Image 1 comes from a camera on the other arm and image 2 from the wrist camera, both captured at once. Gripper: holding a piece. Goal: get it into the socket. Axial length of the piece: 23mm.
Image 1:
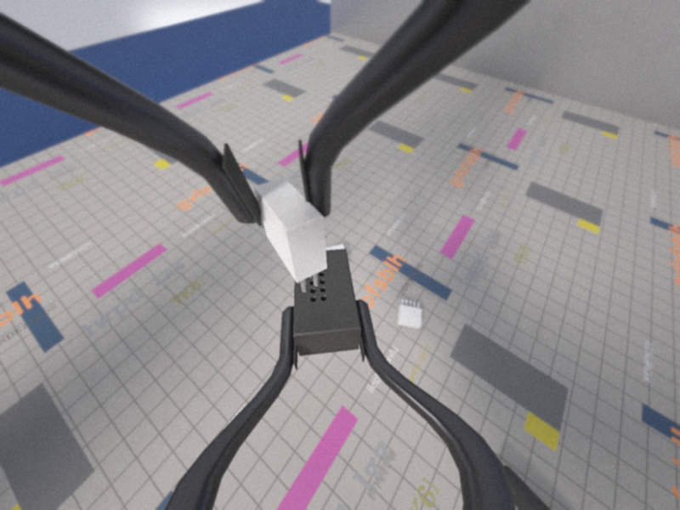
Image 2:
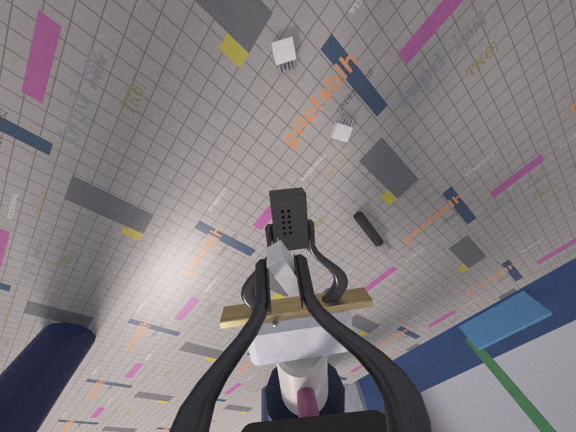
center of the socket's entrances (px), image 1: [317, 282]
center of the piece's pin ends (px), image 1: [298, 270]
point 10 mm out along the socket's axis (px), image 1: [315, 263]
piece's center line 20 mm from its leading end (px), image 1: [287, 211]
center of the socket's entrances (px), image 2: [286, 222]
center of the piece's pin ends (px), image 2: [282, 250]
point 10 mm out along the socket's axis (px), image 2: [288, 229]
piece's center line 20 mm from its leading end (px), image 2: [285, 273]
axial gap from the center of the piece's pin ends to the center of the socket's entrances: 1.7 cm
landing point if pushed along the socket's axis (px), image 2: [280, 236]
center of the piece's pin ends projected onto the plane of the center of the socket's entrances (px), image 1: [305, 303]
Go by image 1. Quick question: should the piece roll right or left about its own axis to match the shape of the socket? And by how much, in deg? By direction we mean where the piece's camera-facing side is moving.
left, 26 deg
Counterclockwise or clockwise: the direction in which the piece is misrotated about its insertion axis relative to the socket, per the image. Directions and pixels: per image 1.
counterclockwise
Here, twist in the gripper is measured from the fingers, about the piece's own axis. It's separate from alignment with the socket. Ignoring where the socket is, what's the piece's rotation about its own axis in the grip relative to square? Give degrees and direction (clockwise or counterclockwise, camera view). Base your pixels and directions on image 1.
26° counterclockwise
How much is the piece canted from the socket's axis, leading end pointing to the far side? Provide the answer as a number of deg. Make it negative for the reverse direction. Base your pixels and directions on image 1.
0
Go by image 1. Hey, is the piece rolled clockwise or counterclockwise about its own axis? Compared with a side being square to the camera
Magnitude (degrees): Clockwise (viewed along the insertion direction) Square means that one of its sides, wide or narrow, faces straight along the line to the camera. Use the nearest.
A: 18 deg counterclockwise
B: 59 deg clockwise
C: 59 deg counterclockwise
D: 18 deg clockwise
A
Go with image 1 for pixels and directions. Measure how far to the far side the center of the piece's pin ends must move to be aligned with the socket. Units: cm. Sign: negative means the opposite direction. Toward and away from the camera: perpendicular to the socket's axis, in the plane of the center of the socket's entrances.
0.8
